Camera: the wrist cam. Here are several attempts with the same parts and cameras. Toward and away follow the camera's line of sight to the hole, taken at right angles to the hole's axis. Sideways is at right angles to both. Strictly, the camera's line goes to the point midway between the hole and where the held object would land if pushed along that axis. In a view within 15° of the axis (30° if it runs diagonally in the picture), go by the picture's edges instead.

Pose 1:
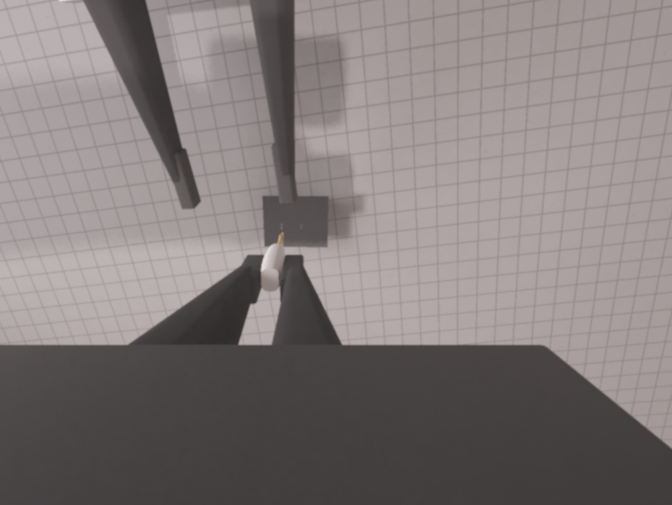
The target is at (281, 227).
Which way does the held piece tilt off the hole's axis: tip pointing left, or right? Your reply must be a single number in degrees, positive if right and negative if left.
-1

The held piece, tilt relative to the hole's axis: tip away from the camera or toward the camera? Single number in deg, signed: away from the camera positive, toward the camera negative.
4

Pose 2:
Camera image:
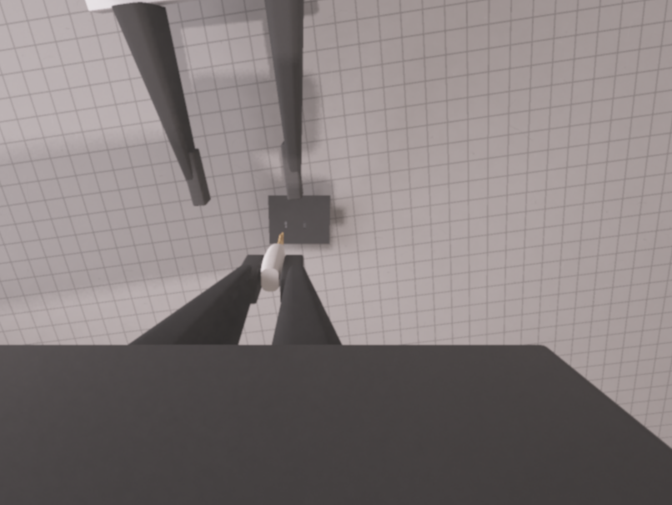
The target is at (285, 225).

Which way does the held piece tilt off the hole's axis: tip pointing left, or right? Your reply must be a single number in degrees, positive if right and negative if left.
0

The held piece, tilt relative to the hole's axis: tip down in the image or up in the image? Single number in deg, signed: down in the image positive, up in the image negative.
0

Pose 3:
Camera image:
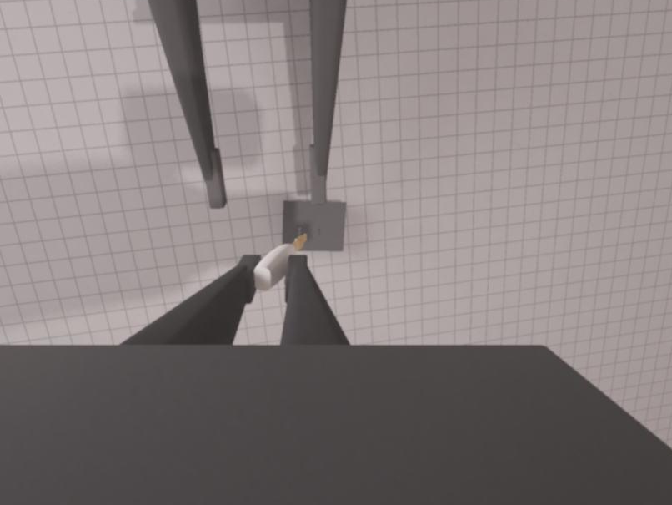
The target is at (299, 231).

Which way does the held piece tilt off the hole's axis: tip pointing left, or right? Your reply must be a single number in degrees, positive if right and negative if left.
19

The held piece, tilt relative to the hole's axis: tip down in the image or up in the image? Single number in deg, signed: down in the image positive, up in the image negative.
-2

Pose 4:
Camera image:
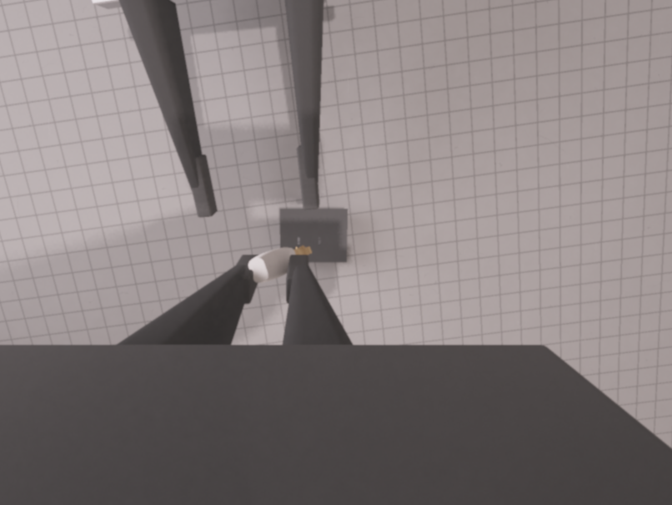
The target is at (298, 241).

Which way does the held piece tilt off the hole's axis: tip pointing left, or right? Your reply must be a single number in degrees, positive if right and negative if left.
16

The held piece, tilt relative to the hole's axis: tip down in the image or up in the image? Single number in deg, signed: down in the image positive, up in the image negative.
3

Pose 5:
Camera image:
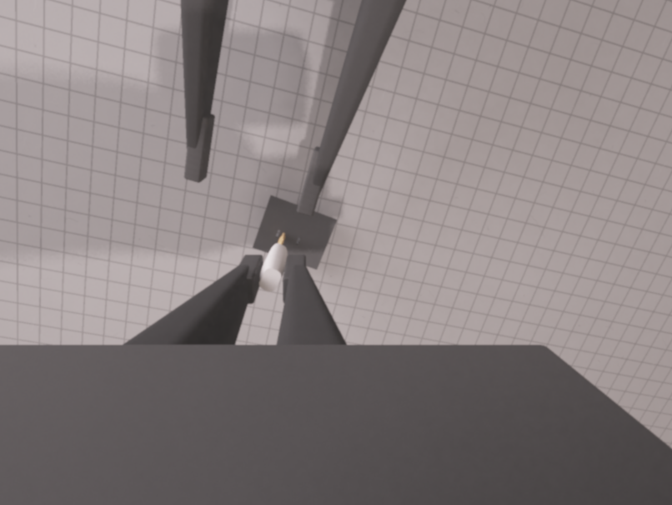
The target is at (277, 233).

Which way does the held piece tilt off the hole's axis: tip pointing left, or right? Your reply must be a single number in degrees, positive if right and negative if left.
3

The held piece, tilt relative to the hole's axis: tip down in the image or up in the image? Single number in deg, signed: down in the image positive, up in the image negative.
1

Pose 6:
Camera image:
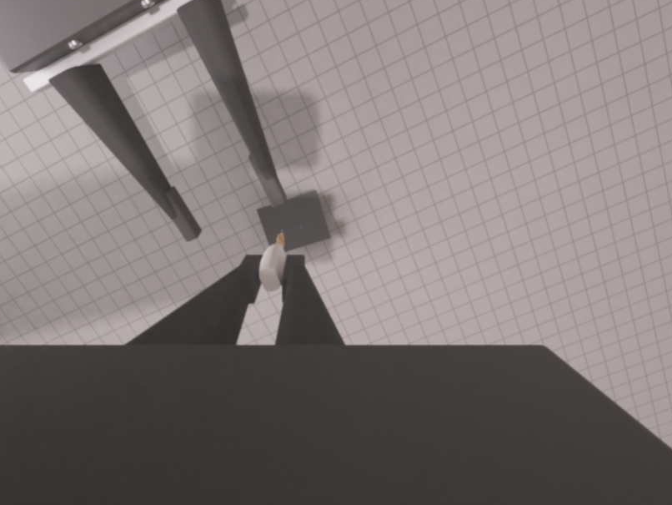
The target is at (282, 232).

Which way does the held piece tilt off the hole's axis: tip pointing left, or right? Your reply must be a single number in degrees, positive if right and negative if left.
0

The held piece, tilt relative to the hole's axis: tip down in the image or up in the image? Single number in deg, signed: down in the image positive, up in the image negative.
0

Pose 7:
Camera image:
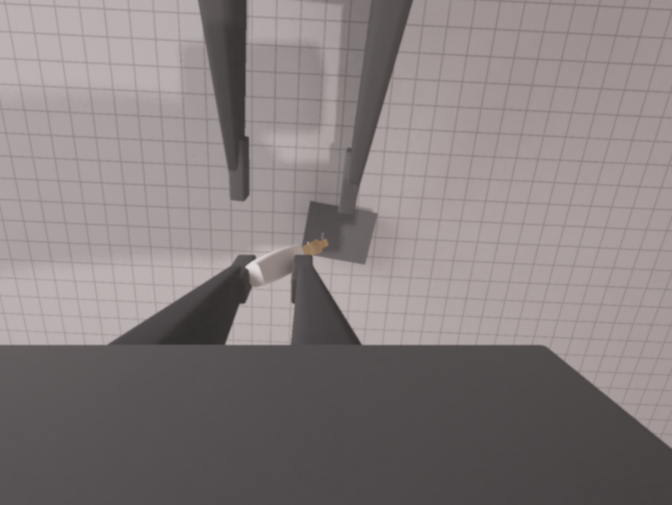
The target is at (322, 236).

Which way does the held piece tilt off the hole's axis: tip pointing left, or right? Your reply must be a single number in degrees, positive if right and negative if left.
24

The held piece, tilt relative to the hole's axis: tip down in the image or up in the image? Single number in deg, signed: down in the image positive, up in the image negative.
4
